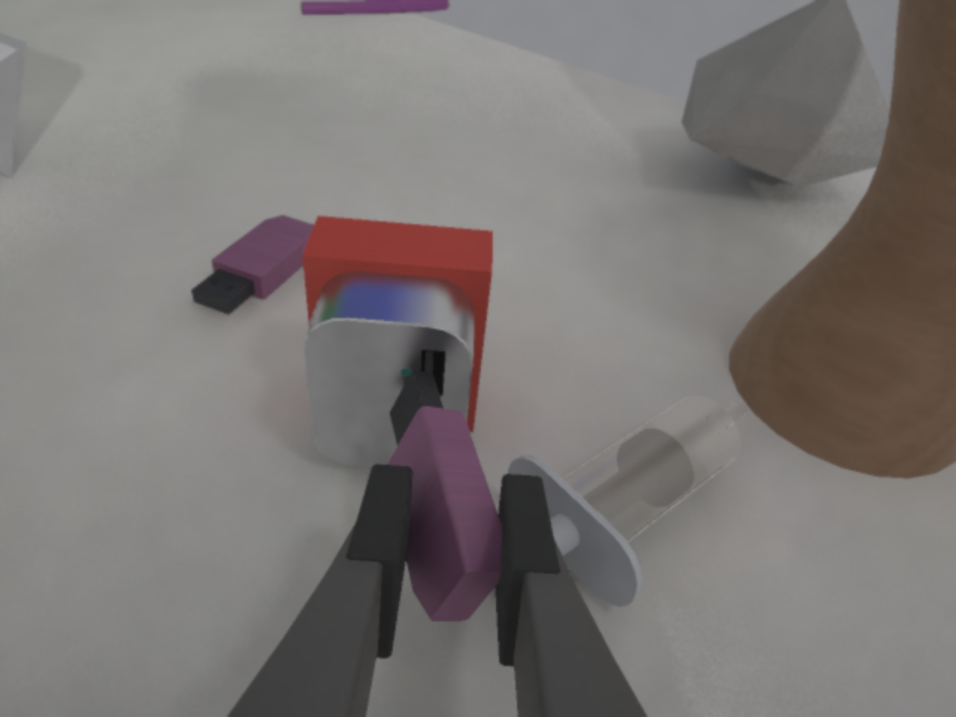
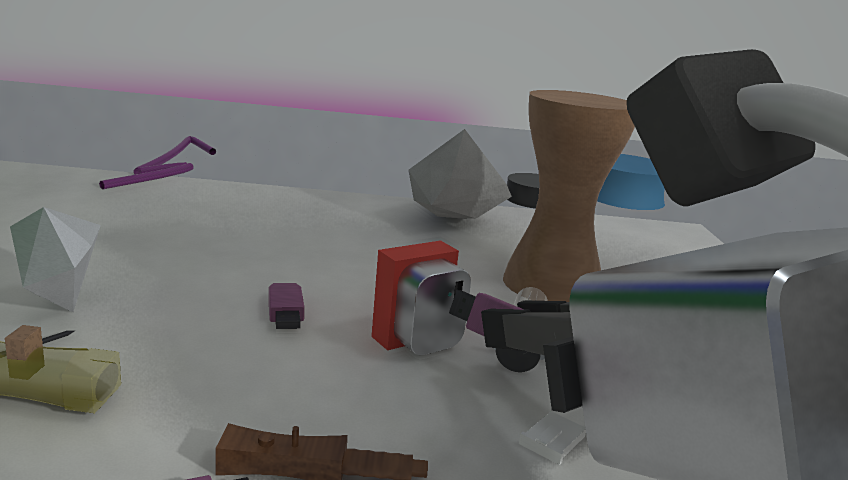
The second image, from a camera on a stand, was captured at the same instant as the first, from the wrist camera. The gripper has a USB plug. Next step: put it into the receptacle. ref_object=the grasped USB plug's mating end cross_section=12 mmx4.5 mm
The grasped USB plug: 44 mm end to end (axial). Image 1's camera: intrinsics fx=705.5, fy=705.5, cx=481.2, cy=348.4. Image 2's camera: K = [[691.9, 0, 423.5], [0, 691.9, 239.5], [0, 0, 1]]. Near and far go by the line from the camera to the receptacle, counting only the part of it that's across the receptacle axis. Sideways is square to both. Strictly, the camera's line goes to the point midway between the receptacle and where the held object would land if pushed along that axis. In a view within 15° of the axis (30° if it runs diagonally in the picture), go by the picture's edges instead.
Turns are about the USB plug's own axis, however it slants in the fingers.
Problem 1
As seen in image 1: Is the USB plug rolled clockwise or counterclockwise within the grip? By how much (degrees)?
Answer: Clockwise, 22 deg
